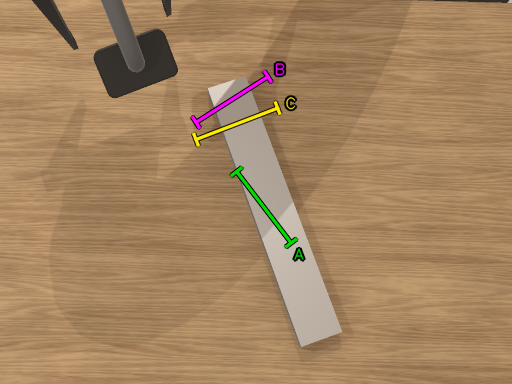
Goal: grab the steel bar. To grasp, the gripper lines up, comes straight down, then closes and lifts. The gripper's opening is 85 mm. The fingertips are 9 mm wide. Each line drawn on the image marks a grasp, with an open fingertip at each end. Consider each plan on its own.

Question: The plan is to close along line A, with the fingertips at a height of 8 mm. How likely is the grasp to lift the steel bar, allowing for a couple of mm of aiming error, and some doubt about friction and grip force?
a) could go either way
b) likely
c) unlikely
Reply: c

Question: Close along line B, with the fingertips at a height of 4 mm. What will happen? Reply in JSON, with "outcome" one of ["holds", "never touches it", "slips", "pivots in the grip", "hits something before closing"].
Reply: {"outcome": "pivots in the grip"}
